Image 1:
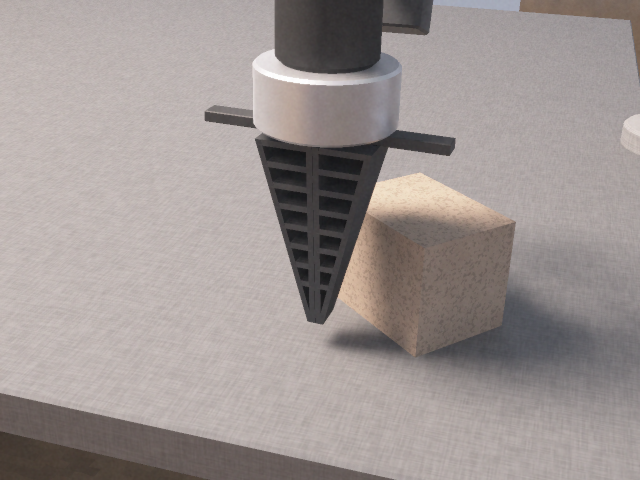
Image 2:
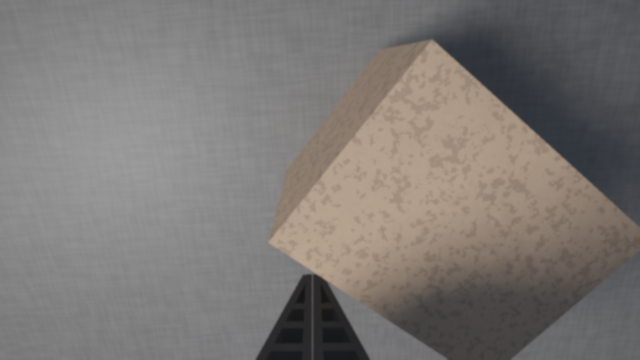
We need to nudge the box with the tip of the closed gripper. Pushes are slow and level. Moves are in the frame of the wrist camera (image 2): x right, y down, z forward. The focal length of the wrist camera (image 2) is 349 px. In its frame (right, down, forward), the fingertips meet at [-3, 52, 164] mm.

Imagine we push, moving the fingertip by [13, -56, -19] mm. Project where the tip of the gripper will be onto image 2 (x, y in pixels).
[342, 170]

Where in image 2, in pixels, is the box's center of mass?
[425, 196]

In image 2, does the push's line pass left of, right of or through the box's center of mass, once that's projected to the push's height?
Left of it

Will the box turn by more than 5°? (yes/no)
yes

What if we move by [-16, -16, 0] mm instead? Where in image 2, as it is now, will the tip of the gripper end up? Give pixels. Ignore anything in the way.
[278, 256]
